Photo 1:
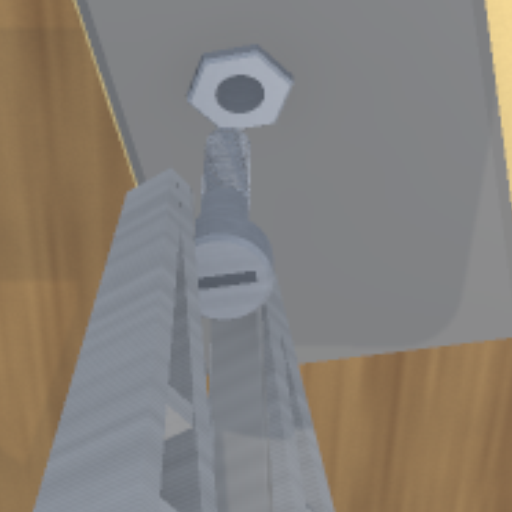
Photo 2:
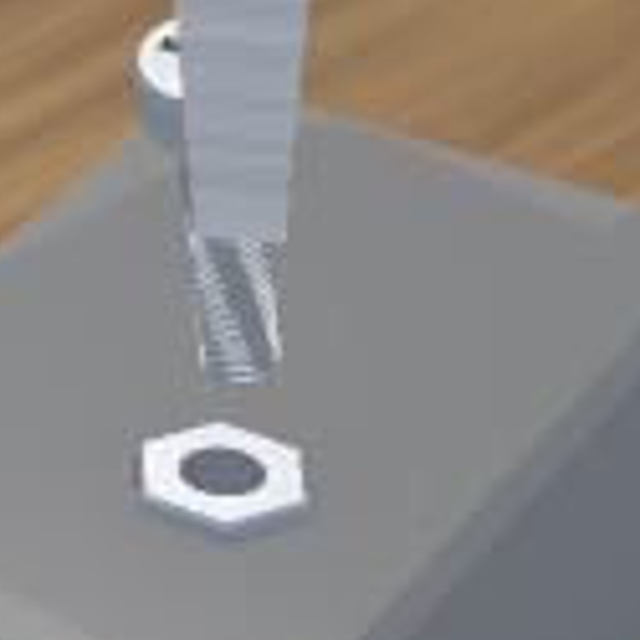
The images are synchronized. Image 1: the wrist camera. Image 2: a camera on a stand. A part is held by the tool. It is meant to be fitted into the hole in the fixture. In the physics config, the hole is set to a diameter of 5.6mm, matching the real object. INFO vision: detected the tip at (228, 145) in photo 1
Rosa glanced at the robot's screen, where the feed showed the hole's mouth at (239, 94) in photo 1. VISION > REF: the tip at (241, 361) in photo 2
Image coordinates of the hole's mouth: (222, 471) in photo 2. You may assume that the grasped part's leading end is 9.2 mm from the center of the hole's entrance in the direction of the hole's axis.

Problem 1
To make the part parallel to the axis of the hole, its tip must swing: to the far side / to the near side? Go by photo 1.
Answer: Near side

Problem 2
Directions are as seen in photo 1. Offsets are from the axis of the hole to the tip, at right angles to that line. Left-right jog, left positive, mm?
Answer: -1.5 mm

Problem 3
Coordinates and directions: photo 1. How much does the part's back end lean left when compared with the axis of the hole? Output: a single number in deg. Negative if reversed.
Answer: 2

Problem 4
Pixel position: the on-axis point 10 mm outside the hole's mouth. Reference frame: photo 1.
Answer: (242, 152)

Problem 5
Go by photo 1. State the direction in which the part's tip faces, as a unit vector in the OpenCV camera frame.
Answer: [0.15, -0.40, 0.90]

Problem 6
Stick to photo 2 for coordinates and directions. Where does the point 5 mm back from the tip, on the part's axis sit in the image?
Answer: (234, 303)

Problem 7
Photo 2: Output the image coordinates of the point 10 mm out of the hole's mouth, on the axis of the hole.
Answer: (224, 339)

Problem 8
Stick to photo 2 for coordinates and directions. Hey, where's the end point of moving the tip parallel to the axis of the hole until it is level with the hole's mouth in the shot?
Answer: (239, 482)

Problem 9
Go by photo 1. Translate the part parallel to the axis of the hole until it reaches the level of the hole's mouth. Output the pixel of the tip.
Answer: (226, 92)

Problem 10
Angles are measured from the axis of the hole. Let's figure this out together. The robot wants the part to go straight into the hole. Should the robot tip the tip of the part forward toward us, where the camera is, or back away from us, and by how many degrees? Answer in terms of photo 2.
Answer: Forward toward us, 11 degrees.

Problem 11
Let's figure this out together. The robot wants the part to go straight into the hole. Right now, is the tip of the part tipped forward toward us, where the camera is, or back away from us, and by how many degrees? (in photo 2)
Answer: Back away from us, 11 degrees.
